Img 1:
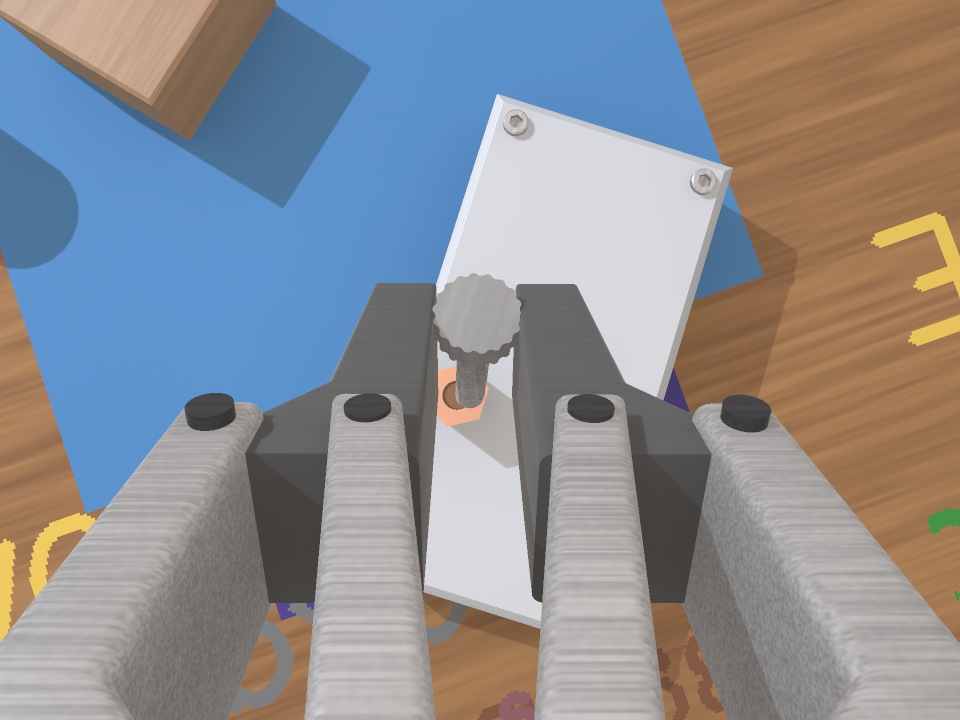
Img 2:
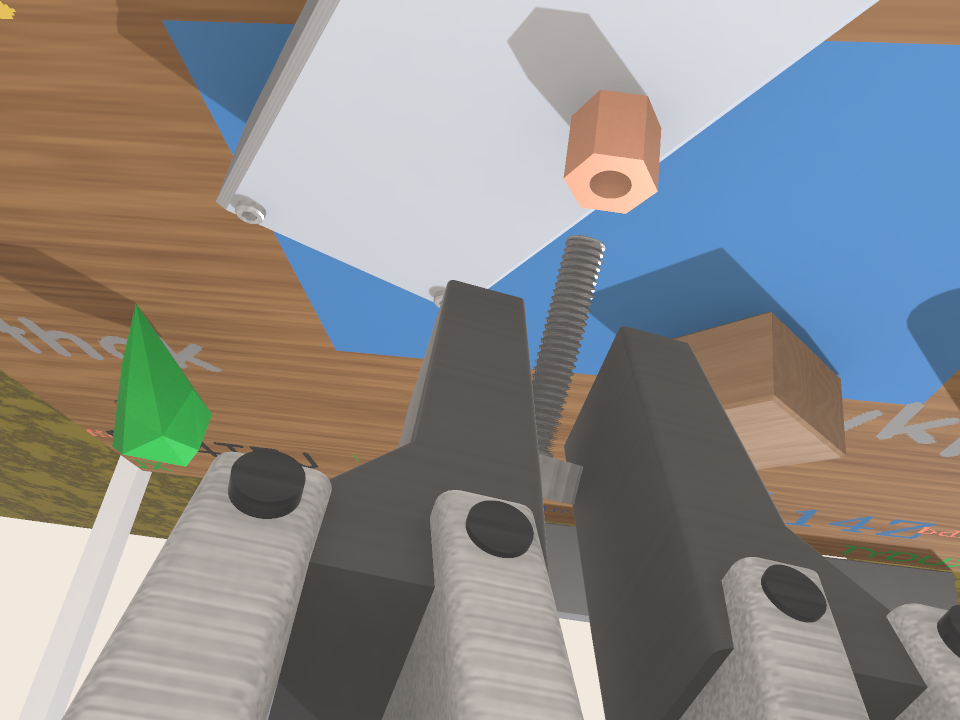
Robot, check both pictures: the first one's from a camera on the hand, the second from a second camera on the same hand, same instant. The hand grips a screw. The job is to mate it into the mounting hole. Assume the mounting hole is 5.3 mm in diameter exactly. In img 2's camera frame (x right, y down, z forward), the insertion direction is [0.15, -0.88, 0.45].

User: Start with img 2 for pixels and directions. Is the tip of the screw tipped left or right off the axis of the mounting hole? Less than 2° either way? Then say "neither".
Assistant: Right
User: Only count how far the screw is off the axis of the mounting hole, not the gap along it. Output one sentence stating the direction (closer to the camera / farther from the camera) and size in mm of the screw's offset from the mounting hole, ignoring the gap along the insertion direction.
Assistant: The screw is 1 mm closer to the camera.
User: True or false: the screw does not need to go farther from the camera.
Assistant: False
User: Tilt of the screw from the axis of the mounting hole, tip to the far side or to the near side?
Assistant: Near side
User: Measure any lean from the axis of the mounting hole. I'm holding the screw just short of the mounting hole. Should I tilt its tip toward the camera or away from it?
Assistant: Away from the camera.
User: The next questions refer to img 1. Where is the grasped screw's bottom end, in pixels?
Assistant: (469, 395)
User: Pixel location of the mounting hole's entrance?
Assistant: (456, 395)
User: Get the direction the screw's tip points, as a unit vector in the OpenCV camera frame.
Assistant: [-0.05, 0.40, 0.91]
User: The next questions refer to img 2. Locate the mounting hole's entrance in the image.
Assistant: (610, 184)
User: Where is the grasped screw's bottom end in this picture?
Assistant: (586, 242)
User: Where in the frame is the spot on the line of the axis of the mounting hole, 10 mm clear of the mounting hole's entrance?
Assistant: (604, 249)
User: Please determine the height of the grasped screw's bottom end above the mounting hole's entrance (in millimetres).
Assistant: 10 mm
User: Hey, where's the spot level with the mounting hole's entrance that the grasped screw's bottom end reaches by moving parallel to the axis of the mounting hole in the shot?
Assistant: (593, 179)
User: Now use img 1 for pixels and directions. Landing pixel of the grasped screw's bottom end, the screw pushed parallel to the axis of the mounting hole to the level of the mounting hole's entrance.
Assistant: (469, 395)
